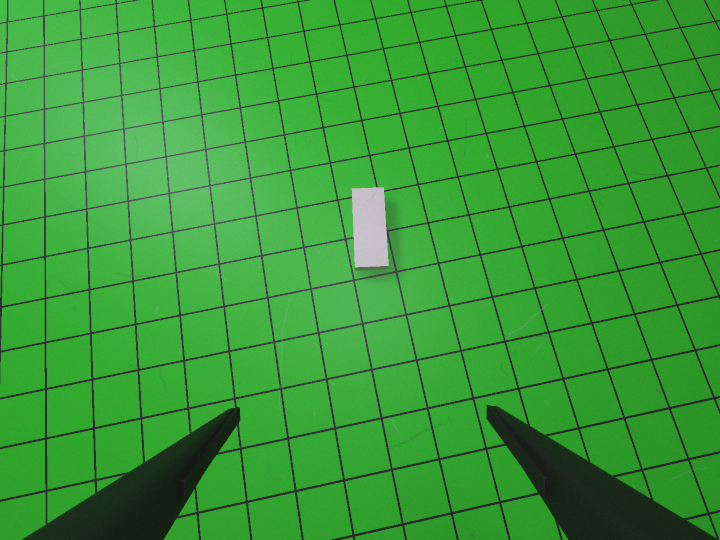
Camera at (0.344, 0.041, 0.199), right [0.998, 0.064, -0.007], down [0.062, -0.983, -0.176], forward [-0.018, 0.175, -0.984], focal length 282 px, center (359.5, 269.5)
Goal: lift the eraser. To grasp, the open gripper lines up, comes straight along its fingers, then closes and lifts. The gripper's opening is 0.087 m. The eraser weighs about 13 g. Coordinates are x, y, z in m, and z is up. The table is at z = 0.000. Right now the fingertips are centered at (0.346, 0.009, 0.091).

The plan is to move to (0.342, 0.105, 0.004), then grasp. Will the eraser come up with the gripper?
Yes

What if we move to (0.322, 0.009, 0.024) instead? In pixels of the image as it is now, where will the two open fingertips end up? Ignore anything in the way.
(247, 373) and (394, 372)

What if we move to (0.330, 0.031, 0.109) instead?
(173, 352) and (456, 349)

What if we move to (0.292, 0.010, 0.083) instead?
(112, 393) and (335, 391)

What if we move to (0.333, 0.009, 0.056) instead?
(245, 387) and (426, 385)

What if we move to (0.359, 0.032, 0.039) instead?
(309, 339) and (467, 337)

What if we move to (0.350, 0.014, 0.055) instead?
(281, 379) and (460, 377)

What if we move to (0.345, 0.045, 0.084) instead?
(256, 312) and (473, 310)

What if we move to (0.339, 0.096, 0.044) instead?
(283, 223) and (434, 221)
